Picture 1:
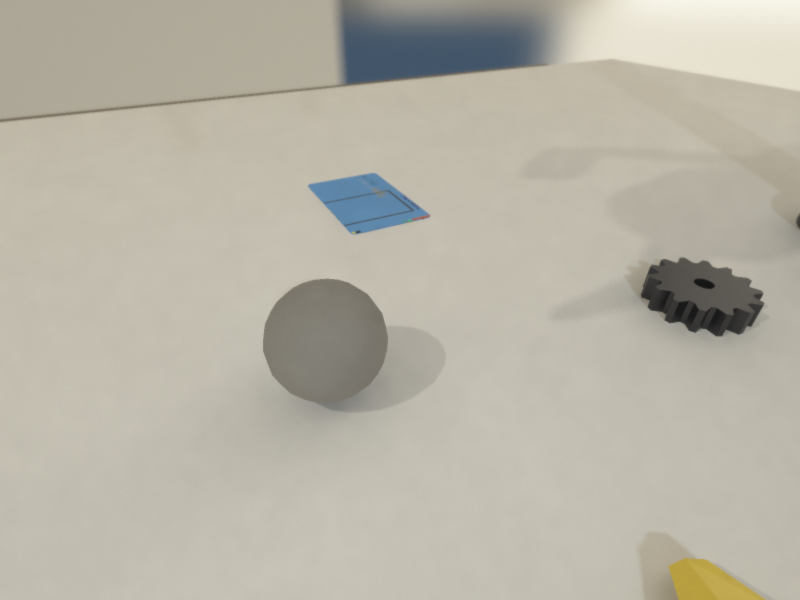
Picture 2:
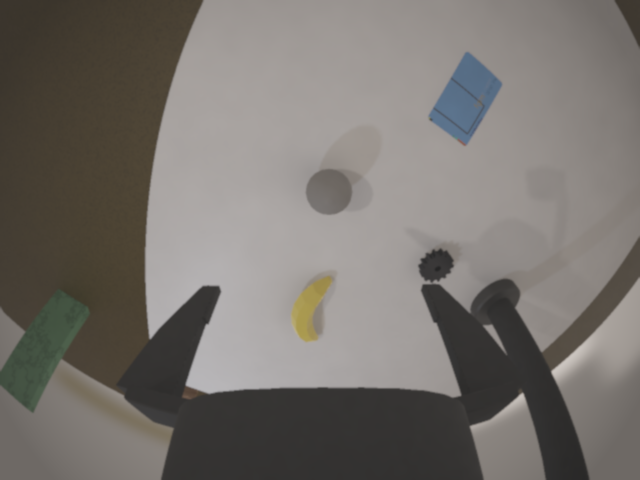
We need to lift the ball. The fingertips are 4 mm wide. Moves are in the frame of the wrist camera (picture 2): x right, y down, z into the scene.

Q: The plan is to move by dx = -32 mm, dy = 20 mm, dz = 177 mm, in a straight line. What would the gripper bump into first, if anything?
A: Nothing
